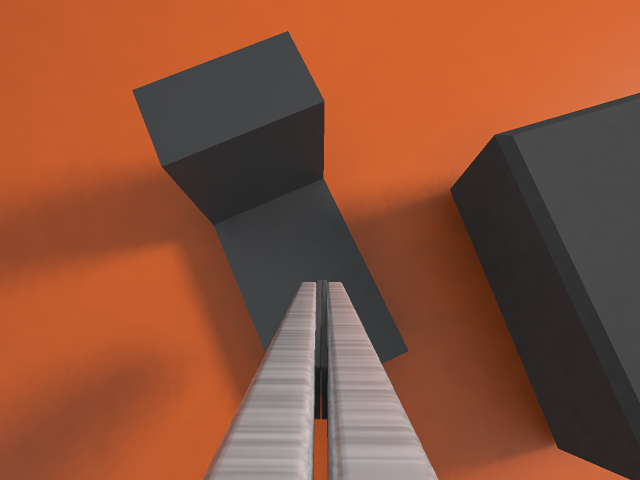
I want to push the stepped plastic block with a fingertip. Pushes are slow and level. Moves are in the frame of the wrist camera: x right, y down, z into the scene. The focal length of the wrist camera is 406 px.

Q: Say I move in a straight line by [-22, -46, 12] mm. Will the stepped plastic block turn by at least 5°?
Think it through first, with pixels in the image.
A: The push goes from [321, 303] to [251, 152].
In the image, it goes mostly up.
The center of mass is at [269, 199]. Projected to the push's height, it's at [262, 180].
The push's line passes through the center of mass.
Pushing up, through the center of mass, slides it with almost no turn.
Answer: No.

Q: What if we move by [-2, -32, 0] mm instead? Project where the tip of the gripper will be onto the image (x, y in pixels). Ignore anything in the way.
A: [314, 192]

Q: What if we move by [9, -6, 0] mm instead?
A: [351, 283]

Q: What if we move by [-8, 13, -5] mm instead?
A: [293, 354]

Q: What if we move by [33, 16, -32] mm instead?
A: [477, 405]
